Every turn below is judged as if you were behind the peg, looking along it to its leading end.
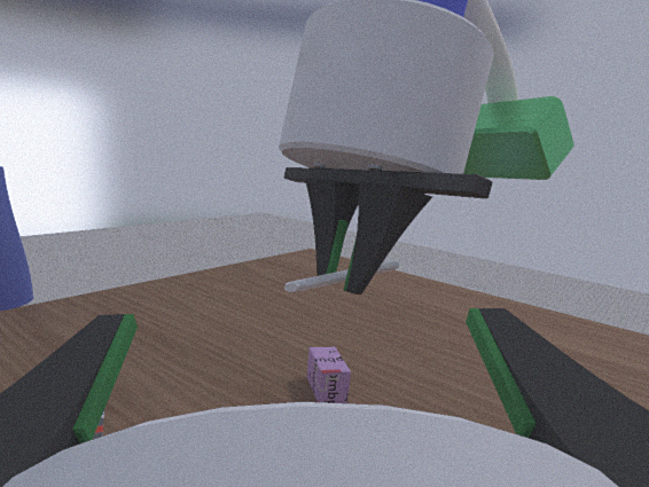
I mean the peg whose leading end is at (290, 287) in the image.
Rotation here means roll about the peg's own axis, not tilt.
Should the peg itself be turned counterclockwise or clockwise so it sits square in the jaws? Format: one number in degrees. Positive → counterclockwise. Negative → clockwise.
17
